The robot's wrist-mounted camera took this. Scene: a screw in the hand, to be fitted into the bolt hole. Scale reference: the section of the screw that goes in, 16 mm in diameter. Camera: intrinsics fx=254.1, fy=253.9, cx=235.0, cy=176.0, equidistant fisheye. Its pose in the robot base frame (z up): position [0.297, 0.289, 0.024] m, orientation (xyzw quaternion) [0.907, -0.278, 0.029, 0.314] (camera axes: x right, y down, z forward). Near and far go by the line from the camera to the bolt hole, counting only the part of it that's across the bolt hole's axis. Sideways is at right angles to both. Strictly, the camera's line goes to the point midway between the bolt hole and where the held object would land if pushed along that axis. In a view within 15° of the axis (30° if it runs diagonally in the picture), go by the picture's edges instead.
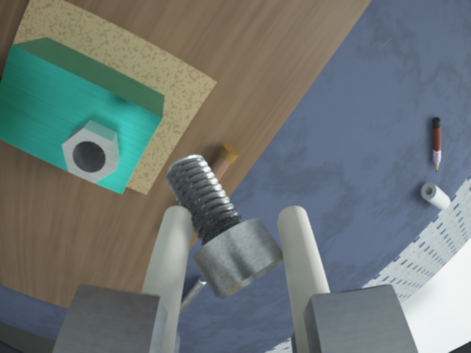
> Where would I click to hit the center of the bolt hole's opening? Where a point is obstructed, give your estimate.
(88, 157)

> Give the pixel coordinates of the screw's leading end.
(184, 168)

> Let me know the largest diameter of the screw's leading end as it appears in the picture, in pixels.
40 px

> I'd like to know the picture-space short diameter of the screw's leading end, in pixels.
20 px

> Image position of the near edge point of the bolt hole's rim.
(91, 141)

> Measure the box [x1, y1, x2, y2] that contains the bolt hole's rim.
[72, 141, 105, 172]

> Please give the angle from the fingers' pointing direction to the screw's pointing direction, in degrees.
43.4 degrees

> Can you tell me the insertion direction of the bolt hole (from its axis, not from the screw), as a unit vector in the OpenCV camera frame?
[-0.23, -0.55, 0.80]

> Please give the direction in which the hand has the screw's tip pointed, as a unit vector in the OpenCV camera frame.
[-0.52, -0.77, 0.37]

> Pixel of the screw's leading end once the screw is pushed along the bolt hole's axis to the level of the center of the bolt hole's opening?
(181, 139)

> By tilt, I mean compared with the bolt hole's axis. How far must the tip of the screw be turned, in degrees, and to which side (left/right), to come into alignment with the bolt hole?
29.1 degrees, right

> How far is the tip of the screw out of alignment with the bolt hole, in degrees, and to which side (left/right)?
29.1 degrees, left

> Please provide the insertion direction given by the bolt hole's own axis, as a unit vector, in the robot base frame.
[0.00, 0.00, -1.00]

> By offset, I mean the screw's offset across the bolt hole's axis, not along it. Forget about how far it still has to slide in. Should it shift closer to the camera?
No

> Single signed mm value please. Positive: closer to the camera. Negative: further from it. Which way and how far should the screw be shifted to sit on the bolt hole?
-20.1

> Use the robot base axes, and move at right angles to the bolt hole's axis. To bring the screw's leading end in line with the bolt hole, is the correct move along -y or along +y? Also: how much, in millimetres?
+y, 20.0 mm

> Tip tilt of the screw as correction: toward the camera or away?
As correction, the tip should be tilted 16.1° away from the camera.

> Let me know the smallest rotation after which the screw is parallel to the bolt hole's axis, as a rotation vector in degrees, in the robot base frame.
[-32, -5, 0]

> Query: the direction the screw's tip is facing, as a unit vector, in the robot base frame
[-0.09, 0.54, -0.84]

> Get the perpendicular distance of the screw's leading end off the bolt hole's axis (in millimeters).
43.9 mm

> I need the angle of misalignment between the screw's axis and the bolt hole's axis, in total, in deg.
32.9 degrees
